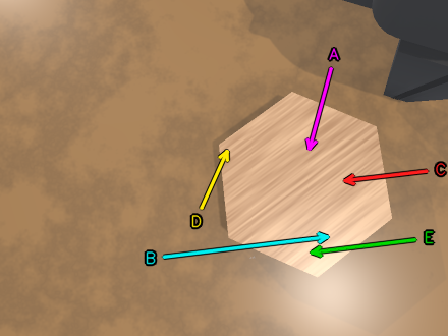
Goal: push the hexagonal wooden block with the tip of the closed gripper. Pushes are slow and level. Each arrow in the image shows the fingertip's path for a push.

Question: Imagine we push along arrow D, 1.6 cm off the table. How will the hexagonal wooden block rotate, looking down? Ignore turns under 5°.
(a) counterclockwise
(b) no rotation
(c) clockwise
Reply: c

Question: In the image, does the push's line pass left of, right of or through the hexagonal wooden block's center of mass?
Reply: Left of it

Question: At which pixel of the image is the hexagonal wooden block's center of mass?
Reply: (301, 183)

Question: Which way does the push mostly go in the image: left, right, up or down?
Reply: up

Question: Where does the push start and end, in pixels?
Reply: From (201, 207) to (227, 151)
